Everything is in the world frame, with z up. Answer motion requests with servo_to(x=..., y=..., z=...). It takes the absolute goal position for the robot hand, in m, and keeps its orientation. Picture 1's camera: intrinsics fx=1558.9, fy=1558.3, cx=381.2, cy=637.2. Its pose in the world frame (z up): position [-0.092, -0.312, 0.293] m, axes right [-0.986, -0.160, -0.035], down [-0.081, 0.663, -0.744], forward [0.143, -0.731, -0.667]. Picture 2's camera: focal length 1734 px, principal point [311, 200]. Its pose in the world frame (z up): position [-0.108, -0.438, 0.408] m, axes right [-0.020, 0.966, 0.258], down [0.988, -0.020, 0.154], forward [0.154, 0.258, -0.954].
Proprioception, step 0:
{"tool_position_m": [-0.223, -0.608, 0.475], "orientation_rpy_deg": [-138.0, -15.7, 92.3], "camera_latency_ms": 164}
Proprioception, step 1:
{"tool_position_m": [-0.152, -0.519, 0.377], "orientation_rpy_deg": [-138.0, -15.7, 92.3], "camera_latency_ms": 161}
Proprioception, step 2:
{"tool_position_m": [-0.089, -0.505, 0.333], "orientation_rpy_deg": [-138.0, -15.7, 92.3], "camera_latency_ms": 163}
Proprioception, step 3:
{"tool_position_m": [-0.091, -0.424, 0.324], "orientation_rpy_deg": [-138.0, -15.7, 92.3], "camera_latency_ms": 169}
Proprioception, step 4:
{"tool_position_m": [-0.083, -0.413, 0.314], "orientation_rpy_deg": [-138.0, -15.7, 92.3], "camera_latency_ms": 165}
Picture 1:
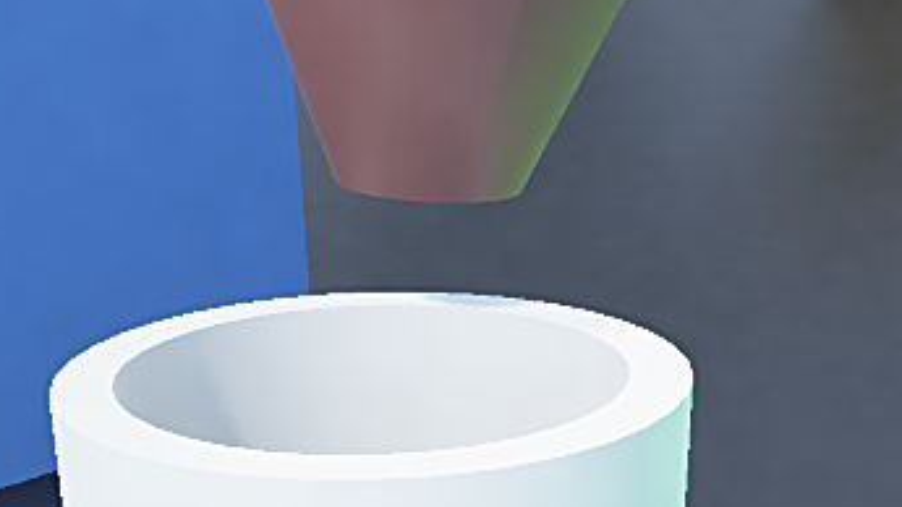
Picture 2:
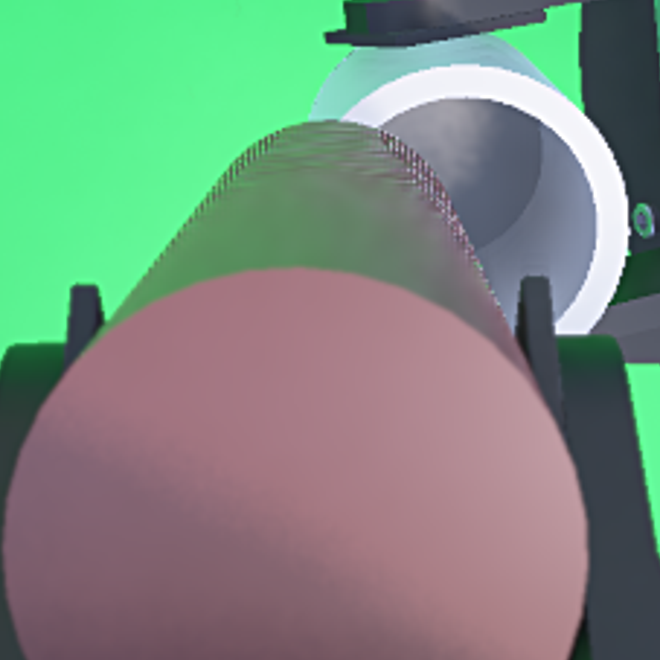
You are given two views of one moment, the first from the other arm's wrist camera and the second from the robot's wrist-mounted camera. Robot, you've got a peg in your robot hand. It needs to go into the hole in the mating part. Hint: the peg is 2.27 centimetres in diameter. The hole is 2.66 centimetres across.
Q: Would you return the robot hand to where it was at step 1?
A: servo_to(x=-0.152, y=-0.519, z=0.377)

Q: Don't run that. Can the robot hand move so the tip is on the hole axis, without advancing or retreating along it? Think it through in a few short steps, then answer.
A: Now at [-0.083, -0.413, 0.314]
Move by [0.001, 0.012, 0.003]
x: -0.083 + 0.001 = -0.082
y: -0.413 + 0.012 = -0.401
z: 0.314 + 0.003 = 0.317
So: servo_to(x=-0.082, y=-0.401, z=0.317)

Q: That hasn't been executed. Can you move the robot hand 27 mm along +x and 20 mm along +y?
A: servo_to(x=-0.056, y=-0.393, z=0.314)
